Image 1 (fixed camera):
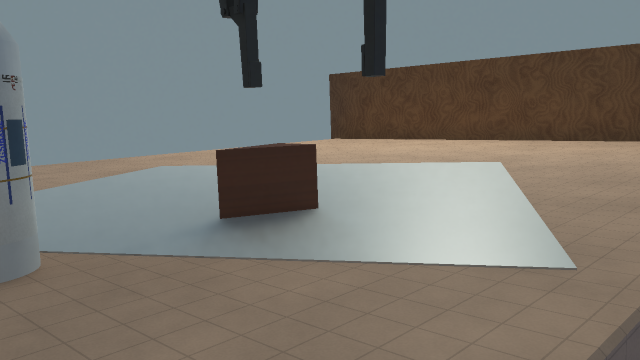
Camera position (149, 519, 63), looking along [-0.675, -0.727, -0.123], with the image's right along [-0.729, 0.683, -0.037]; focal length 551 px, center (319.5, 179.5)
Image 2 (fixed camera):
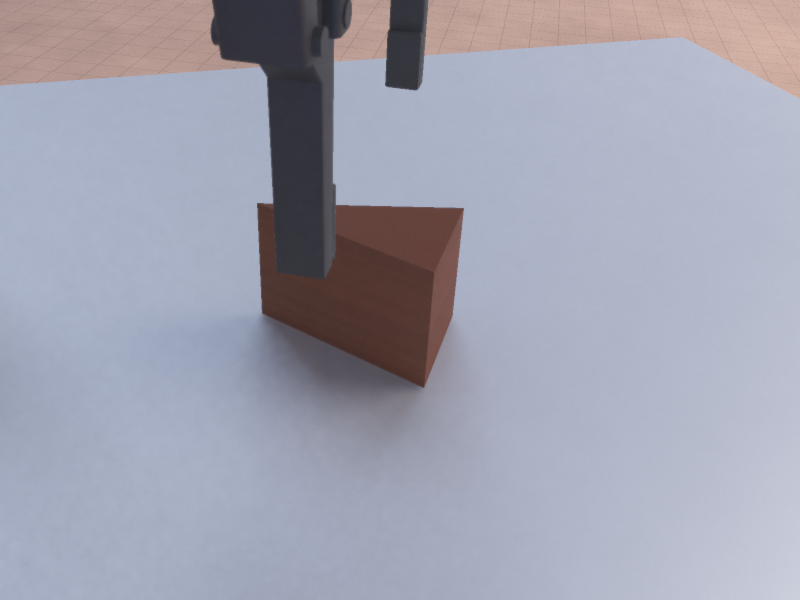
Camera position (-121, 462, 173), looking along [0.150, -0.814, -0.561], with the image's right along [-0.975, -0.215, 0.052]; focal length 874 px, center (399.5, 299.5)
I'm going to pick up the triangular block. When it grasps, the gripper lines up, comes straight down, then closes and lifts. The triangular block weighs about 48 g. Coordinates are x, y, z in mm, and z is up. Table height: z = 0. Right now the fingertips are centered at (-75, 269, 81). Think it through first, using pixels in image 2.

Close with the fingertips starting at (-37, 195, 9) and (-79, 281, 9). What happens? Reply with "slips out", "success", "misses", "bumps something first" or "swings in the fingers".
Open fingertips: (309, 240) and (358, 412)
Their height above the table: 9 mm
Way in: clear.
The fingers overlap it by 34 mm from their tips.
Width at the pads: 22 mm
Once gripped, the pads press on it about 20° from head-on.
Weight: about 48 g
Center of mass: (381, 284), 16 mm horizontally from the middle of where it's gripped
The pads can hold that.
Answer: success
